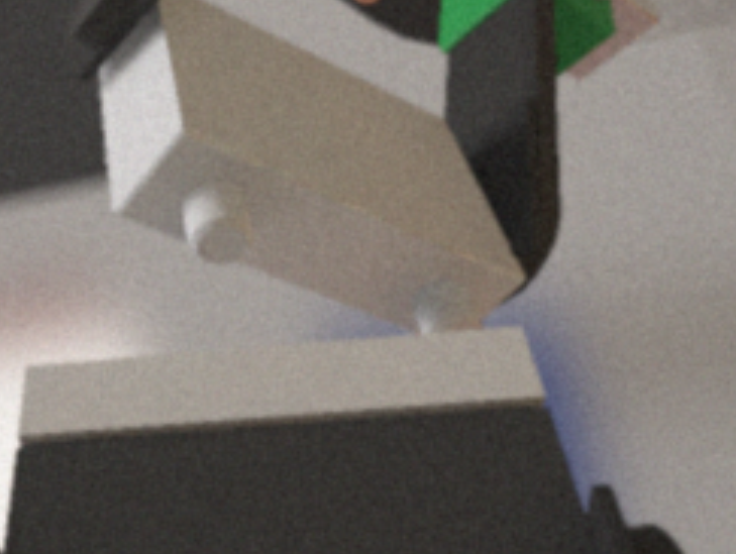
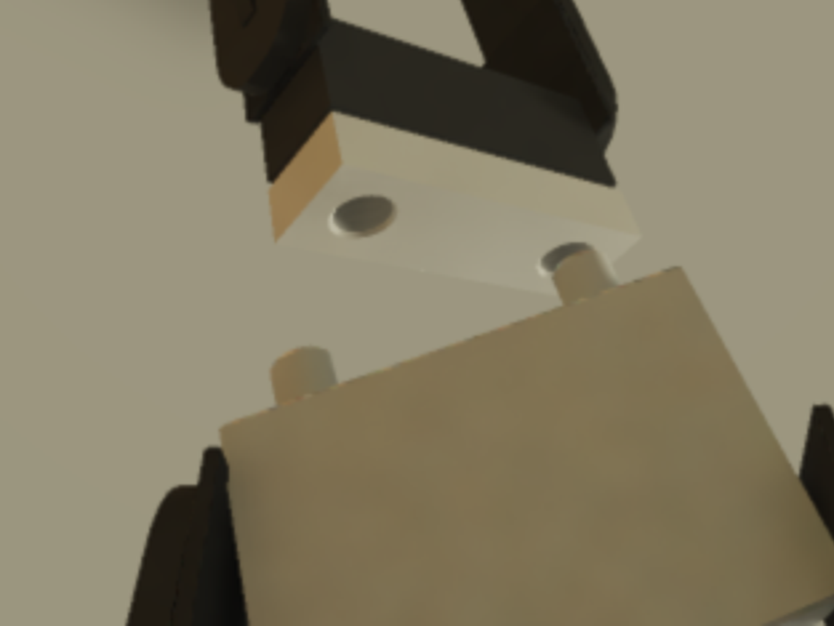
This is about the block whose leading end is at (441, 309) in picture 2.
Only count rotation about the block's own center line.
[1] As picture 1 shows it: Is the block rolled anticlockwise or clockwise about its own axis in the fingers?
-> anticlockwise

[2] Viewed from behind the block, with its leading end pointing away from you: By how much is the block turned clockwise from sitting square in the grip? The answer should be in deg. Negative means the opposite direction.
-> +2

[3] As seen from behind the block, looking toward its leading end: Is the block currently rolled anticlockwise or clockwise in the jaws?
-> clockwise

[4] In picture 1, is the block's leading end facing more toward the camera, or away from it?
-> toward
